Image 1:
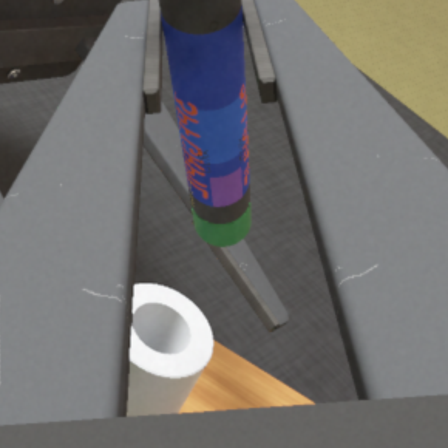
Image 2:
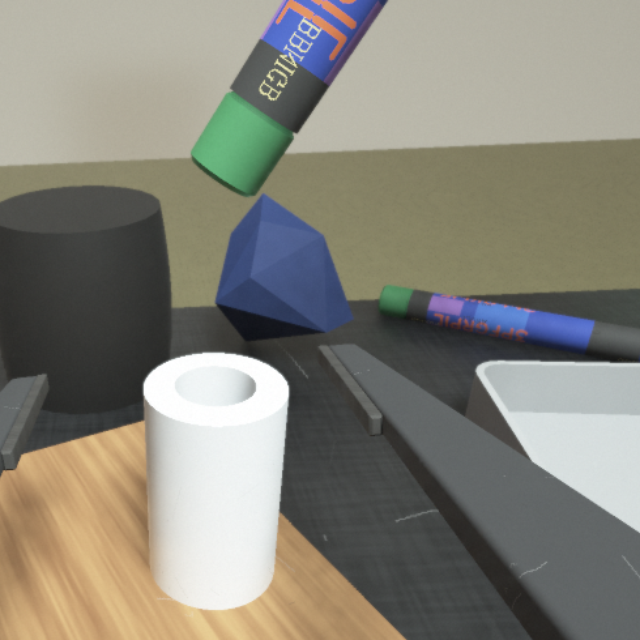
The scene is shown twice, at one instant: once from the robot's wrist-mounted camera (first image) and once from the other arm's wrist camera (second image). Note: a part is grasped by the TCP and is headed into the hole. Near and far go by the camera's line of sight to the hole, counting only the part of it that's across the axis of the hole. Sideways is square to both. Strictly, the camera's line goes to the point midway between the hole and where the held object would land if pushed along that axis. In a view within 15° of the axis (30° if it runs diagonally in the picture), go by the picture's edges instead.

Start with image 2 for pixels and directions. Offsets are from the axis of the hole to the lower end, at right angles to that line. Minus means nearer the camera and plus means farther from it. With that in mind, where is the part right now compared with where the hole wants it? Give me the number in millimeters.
+1.6 mm
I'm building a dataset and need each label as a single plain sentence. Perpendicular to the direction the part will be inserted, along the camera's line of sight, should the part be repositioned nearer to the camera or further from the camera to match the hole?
It should be repositioned nearer to the camera.
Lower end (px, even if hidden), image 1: [222, 221]
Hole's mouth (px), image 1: [161, 327]
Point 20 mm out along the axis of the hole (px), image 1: [186, 279]
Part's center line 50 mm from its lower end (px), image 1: [212, 116]
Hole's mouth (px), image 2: [215, 385]
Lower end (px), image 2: [220, 177]
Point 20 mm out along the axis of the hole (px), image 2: [217, 299]
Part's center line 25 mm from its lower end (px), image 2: [302, 51]
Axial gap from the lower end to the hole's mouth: 44.1 mm
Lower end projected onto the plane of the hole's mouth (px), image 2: [215, 381]
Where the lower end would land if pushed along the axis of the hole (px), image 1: [164, 332]
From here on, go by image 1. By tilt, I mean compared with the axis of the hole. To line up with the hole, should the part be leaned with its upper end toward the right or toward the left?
Its upper end should be leaned toward the right.
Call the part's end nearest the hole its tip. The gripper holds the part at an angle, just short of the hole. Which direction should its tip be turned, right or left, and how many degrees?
Left, 14 degrees
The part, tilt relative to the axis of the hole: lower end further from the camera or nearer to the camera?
Further
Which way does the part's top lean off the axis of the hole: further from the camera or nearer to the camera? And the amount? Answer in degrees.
Nearer, 30°
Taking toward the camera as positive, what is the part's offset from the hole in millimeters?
0.9 mm
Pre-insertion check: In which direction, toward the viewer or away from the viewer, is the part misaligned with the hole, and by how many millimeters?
Toward the viewer, 0.9 mm
